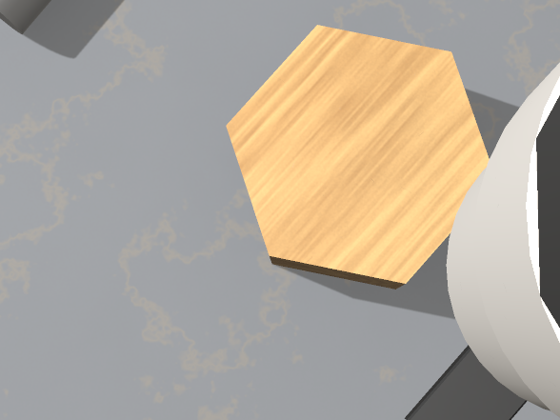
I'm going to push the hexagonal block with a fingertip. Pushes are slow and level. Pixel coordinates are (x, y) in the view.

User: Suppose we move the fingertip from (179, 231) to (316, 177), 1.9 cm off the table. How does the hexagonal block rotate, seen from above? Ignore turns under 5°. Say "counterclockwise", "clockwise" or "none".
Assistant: none
